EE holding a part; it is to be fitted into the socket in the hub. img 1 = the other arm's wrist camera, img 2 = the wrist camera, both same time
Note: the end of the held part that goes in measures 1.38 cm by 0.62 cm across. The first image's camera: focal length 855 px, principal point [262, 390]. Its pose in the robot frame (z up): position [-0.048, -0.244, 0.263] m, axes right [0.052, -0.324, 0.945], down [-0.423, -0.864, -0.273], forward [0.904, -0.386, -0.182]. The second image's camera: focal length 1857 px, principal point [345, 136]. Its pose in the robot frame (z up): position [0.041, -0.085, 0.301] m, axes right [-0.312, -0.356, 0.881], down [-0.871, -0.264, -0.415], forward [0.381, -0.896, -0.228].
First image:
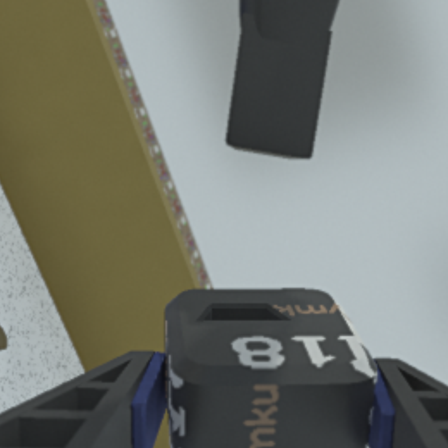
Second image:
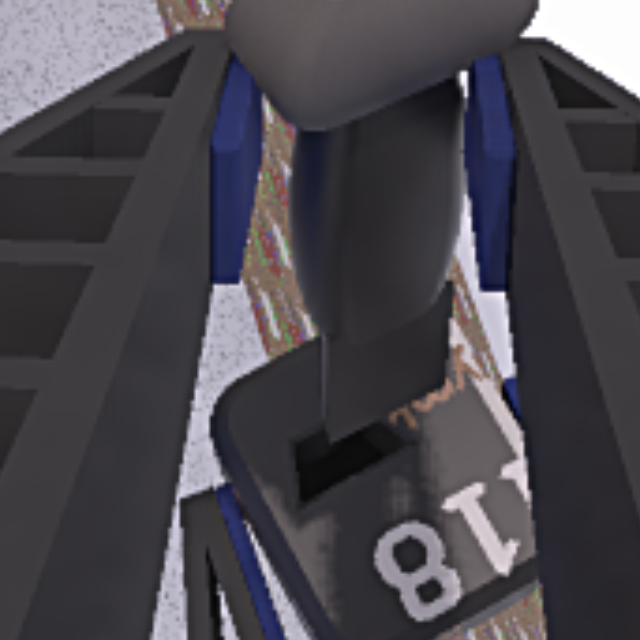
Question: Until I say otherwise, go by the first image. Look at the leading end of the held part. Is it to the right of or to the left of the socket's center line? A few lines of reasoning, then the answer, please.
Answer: Tip at [265, 153], socket at [241, 311]
Gap along the axis ≈ 27.4 mm
Pushed straight in, it lands at [257, 315]
Its miss has a component of 16.2 px right
Scale that way ≈ 5.8 px/mm
Offset = 16.2 / 5.8 = 2.8 mm
So: Right
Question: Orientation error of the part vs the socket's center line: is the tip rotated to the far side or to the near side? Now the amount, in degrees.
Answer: Near side, 16 deg
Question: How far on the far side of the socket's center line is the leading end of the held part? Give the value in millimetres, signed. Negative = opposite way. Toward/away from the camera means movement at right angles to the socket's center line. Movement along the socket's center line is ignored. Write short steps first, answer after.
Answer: The first image: tip at [265, 153], socket at [241, 311]
The second image: tip at [372, 393], socket at [341, 448]
Let g be the gap along the axis, d the offset away from the first image's camera, and s the offset to the right in the first image
s ≈ 2.8 mm
In the first image it looks 24.9 mm out along the axis: 0.93 g + 0.37 d = 24.9
In the second image it looks 5.6 mm out along the axis: 0.21 g + 0.91 d + 0.36 s = 5.6
Solving: g = 27.3 mm, d = -1.2 mm
So: -1.2
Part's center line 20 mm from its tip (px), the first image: [285, 19]
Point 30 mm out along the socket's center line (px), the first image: [248, 133]
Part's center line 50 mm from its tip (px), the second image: [382, 75]
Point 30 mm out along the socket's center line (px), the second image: [342, 384]
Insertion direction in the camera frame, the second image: [0.00, 0.37, 0.93]
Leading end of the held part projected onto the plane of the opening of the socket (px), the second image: [368, 451]
